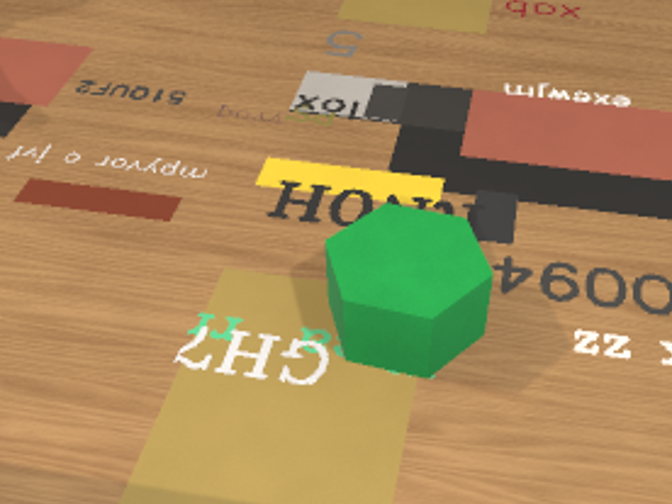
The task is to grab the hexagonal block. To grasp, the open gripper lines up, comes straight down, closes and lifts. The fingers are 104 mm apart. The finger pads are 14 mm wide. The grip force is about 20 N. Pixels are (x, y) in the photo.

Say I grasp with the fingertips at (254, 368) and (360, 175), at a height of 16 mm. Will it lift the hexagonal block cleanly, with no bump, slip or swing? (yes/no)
no
